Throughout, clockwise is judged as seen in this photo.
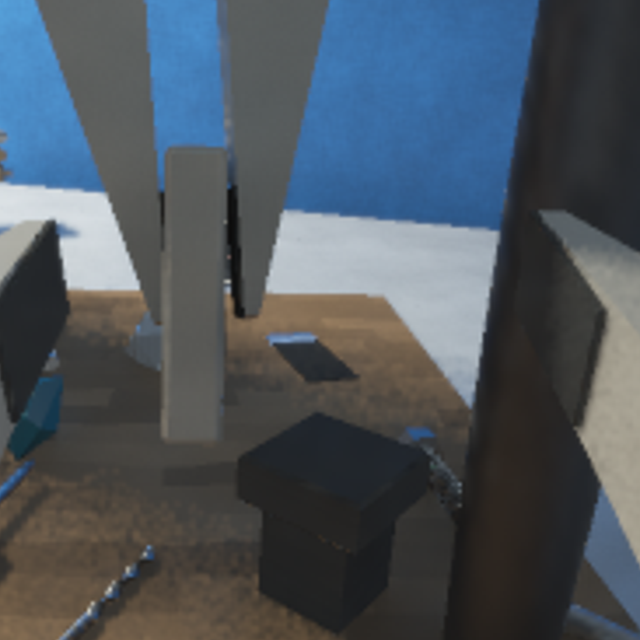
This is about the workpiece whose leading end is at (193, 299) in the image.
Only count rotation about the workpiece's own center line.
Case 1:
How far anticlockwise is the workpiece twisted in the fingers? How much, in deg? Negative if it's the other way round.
-5
